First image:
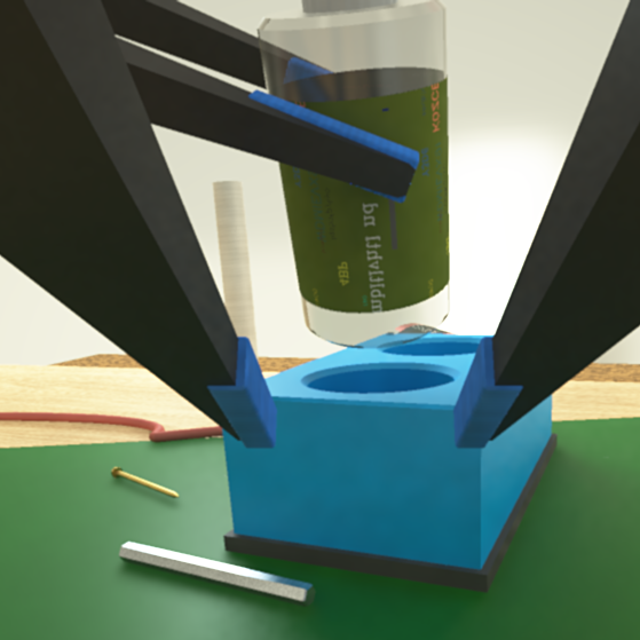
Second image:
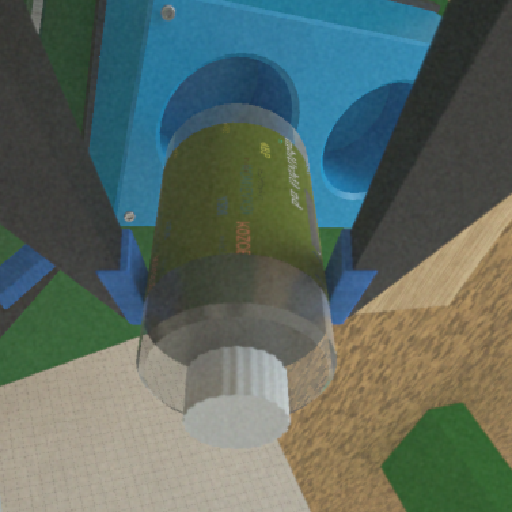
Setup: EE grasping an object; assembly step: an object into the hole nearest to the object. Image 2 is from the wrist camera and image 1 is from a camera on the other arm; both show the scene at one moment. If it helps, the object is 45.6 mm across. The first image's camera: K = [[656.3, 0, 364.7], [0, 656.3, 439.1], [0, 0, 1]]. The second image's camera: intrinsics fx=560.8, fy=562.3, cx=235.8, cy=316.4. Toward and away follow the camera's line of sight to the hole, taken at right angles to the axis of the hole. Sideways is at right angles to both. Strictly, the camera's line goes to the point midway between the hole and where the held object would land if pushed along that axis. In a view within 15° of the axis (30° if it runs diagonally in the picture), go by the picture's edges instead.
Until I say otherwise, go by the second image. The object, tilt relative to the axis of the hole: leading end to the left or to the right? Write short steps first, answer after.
Leading end at (236, 167)
50 mm back along its center line: (236, 278)
If it were straight, that would be at (301, 271)
The difference has a component of 57.4 px to the left
At about 3.78 px/mm, that's 57.4 / 3.78 = 15.2 mm
Its tail end leans asin(15.2 / 50) = 18° that way, so its leading end points to the right
Answer: Right

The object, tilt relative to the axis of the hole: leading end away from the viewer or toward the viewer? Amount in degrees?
Away, 11 degrees

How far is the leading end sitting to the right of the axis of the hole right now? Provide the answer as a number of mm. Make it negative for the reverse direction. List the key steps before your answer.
Leading end at (236, 167), hole at (230, 130)
Gap along the axis ≈ 20.1 mm
Pushed straight in, it lands at (215, 134)
Its miss has a component of 14.0 px to the left
Scale that way ≈ 2.95 px/mm
Offset = 14.0 / 2.95 = 4.7 mm
Answer: -4.7

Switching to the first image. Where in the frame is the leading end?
(377, 315)

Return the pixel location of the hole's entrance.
(380, 376)

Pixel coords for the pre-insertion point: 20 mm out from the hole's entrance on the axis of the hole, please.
(377, 314)

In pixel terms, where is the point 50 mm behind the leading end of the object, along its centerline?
(362, 145)

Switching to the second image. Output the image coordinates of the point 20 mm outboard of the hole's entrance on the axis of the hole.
(251, 162)

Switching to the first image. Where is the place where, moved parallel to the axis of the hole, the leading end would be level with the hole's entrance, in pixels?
(380, 379)
